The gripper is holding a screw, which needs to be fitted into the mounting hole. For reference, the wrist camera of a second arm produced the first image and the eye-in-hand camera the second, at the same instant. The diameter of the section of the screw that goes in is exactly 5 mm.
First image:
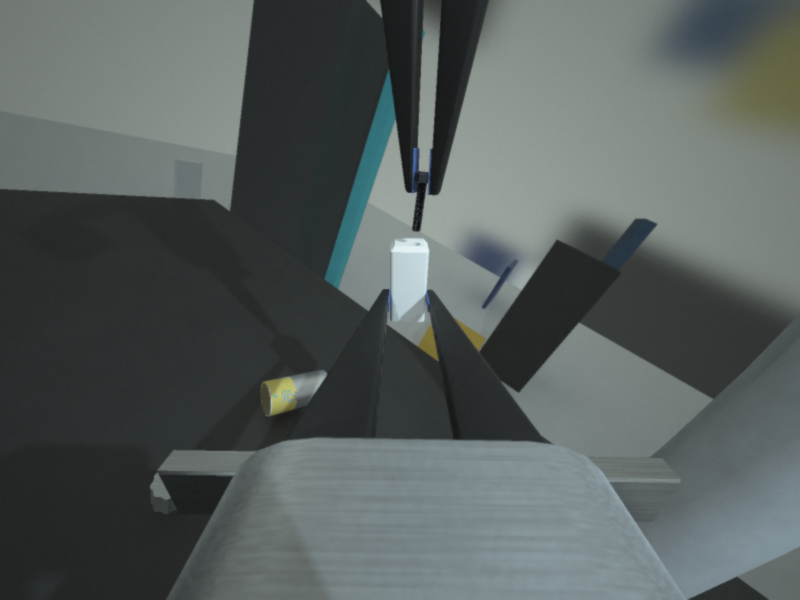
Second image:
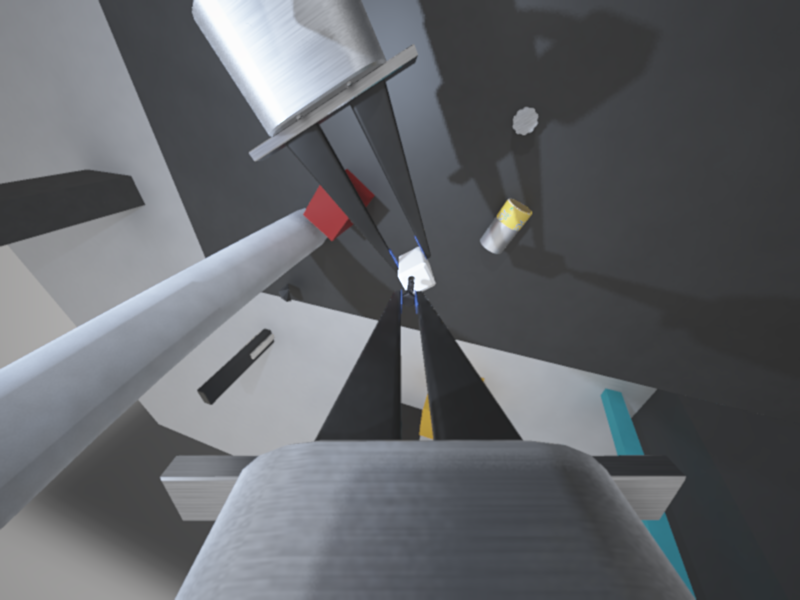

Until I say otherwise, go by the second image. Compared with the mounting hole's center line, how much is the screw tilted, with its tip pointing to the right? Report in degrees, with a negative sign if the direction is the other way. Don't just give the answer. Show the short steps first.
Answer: Tip at (411, 283)
20 mm back along its center line: (409, 294)
If it were straight, that would be at (412, 294)
The difference has a component of 3.1 px to the left
At about 1.63 px/mm, that's 3.1 / 1.63 = 1.9 mm
Its back end leans asin(1.9 / 20) = 5° that way, so its tip points to the right
So: +5
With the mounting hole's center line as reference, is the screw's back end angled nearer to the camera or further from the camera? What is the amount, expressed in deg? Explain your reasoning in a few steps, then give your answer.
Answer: If it were straight, the screw would be seen about 21° from end-on
It's seen about 21° from end-on
Its back end leans 21 - 21 = 0°
So: 0 deg
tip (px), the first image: (416, 230)
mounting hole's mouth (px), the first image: (415, 244)
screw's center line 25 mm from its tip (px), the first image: (422, 181)
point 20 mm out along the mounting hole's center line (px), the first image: (416, 207)
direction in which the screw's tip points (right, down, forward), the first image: [-0.10, 0.84, 0.53]
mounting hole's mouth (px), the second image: (411, 279)
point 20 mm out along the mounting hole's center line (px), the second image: (412, 290)
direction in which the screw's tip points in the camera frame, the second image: [0.09, -0.41, 0.91]
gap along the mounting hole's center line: 7.9 mm
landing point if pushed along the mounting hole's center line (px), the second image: (410, 278)
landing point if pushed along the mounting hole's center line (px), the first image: (415, 244)
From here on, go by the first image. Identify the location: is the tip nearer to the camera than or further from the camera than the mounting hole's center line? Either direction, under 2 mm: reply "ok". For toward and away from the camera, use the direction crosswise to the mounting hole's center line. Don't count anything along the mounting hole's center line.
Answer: ok
